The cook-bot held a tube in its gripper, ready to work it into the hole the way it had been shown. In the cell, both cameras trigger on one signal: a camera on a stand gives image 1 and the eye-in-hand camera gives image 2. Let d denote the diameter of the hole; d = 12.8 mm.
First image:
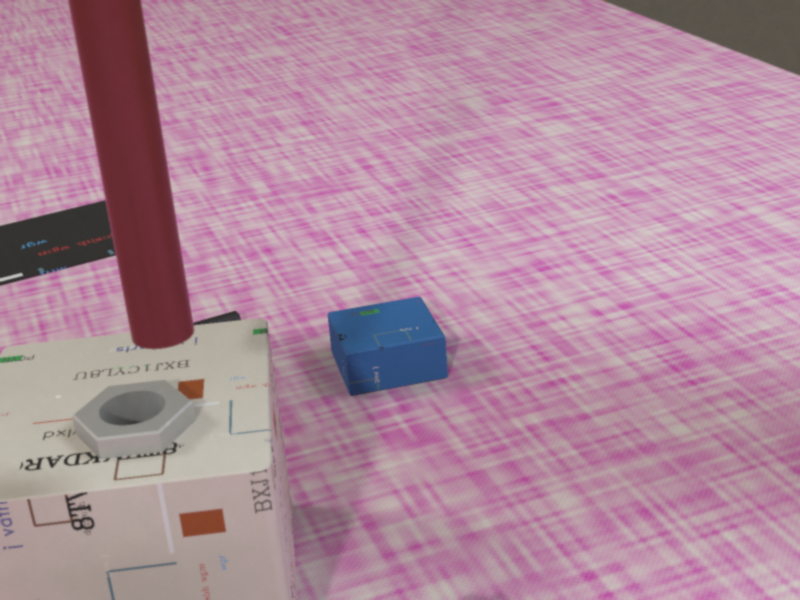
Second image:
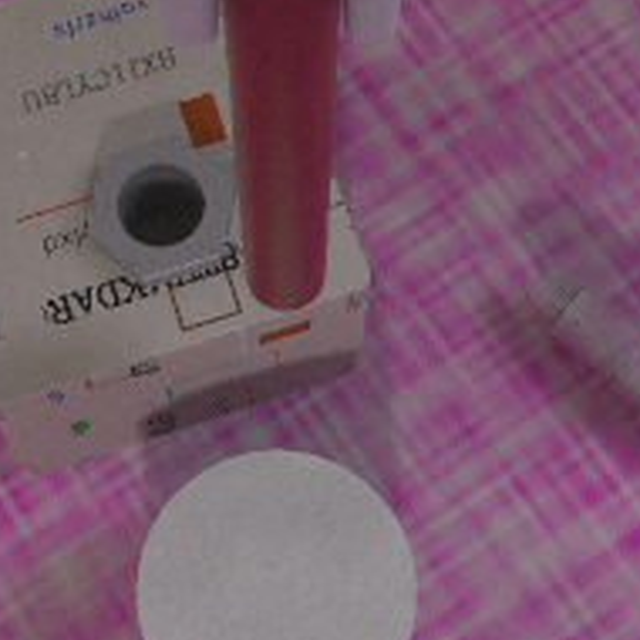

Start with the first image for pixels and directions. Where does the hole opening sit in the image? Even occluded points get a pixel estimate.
(132,407)
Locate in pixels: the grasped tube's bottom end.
(163,334)
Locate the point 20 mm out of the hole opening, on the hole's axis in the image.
(114,315)
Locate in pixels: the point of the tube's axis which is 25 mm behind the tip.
(138,195)
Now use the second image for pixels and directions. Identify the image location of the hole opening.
(160,205)
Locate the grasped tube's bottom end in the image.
(285,271)
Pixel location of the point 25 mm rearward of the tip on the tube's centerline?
(284,209)
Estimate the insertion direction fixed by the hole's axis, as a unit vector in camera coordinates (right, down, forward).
[0.01, 0.37, 0.93]
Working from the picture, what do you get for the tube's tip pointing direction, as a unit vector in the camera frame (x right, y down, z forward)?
[0.01, 0.37, 0.93]
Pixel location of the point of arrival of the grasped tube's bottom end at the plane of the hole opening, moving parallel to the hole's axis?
(286,326)
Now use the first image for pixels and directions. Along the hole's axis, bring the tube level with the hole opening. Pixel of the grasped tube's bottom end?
(186,466)
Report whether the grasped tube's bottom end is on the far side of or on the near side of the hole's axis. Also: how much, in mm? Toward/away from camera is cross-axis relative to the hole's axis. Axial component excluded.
24.4 mm to the near side
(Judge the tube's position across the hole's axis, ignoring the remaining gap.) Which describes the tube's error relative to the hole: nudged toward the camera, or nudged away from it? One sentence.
It's nudged toward the camera.
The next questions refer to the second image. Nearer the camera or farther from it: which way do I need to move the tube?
Farther from it.
